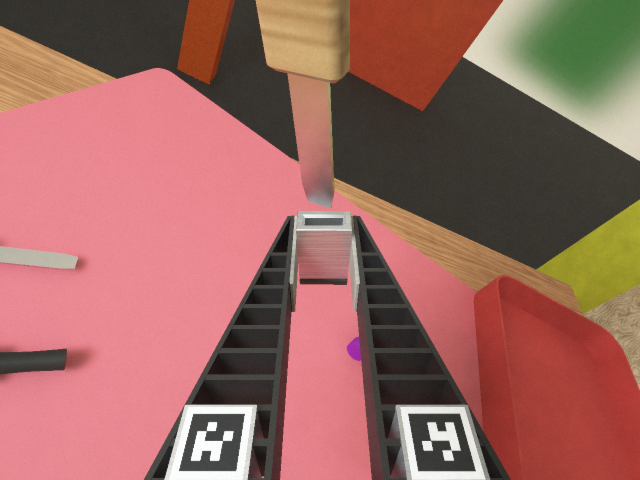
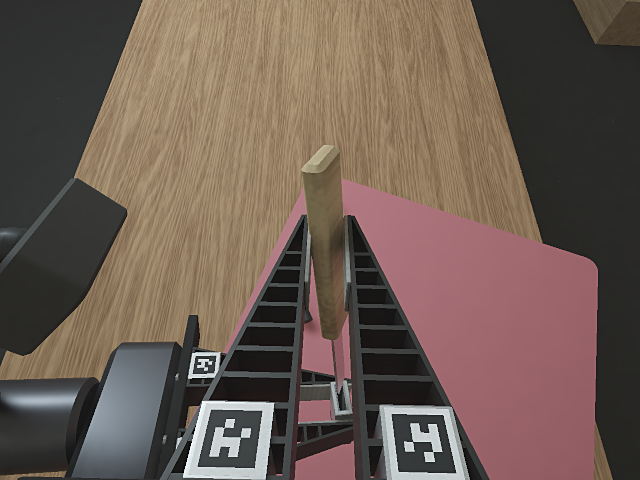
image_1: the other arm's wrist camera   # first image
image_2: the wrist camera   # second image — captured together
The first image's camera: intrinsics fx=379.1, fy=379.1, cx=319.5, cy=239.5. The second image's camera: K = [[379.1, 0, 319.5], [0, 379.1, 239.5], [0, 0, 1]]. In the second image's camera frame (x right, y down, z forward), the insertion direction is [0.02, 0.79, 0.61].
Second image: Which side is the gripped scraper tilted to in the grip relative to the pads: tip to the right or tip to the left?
Right
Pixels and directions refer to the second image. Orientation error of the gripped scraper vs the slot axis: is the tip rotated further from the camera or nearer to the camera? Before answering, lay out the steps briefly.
Tip at (341, 386)
50 mm back along its center line: (335, 323)
If it were straight, that would be at (343, 327)
The difference has a component of 3.7 px further from the camera
At about 1.67 px/mm, that's 3.7 / 1.67 = 2.2 mm
Its tail end leans asin(2.2 / 50) = 3° that way, so its tip points nearer to the camera
Final answer: Nearer
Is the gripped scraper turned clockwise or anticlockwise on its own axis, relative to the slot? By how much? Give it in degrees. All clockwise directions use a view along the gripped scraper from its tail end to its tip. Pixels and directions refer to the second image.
Clockwise, 27°
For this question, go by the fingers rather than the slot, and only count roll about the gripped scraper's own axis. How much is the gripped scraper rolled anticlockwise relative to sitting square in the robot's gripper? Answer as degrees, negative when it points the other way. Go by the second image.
-19
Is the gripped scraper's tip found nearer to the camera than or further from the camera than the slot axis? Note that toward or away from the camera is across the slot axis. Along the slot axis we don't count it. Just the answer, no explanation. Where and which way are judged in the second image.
Further
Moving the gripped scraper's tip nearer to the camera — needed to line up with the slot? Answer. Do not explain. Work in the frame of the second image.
Yes
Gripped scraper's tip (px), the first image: (319, 204)
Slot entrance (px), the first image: (324, 219)
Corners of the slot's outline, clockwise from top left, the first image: (304, 216), (343, 216), (343, 223), (304, 223)
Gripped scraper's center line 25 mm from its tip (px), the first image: (314, 147)
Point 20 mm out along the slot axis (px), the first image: (324, 177)
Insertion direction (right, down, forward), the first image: [0.00, 0.66, 0.75]
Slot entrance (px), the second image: (341, 397)
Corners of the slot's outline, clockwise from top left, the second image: (335, 385), (342, 385), (346, 408), (339, 409)
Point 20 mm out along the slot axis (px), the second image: (341, 376)
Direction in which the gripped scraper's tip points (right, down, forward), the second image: [0.08, 0.82, 0.57]
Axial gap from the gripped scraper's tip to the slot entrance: 7.9 mm
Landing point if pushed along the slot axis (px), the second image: (340, 394)
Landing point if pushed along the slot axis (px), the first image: (319, 219)
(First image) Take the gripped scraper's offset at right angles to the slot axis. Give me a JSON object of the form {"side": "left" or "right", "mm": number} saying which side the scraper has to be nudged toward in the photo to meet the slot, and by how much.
{"side": "right", "mm": 1.6}
